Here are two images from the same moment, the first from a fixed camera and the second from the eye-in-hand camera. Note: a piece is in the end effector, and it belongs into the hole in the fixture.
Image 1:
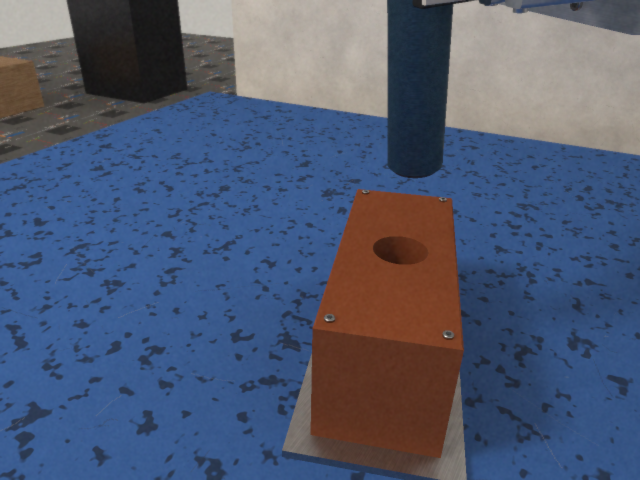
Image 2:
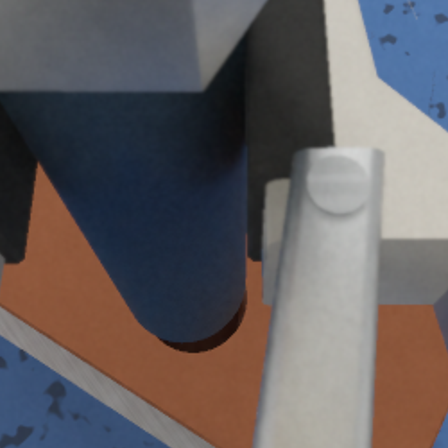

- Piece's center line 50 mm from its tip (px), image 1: [418, 47]
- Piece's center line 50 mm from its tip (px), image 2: [159, 187]
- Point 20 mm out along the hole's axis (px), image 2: [193, 287]
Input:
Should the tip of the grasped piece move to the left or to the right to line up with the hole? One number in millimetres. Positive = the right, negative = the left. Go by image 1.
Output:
-2
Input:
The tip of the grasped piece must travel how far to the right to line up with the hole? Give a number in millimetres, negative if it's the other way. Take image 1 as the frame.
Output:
-2
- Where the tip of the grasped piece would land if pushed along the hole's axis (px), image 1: [404, 250]
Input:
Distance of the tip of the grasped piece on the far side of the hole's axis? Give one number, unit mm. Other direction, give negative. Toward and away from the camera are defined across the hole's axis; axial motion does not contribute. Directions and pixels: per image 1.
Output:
0
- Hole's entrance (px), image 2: [194, 297]
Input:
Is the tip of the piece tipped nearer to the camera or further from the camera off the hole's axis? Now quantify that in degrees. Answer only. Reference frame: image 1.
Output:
Further, 6°
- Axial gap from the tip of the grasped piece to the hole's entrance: 41 mm
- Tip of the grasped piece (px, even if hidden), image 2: [186, 282]
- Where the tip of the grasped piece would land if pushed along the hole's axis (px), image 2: [190, 304]
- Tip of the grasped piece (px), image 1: [414, 167]
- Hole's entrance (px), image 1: [400, 249]
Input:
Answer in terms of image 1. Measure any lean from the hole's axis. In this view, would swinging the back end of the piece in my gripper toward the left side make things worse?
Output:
Yes
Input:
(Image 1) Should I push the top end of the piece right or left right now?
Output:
Right
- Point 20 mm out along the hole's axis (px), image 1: [404, 211]
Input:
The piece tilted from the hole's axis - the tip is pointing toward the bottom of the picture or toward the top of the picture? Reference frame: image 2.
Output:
Down
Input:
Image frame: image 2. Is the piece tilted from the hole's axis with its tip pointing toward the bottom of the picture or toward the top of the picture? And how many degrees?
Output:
Down, 7°
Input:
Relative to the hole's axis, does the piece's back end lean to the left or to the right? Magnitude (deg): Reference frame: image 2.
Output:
Left, 3°
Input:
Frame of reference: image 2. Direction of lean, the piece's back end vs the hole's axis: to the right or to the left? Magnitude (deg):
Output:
Left, 3°
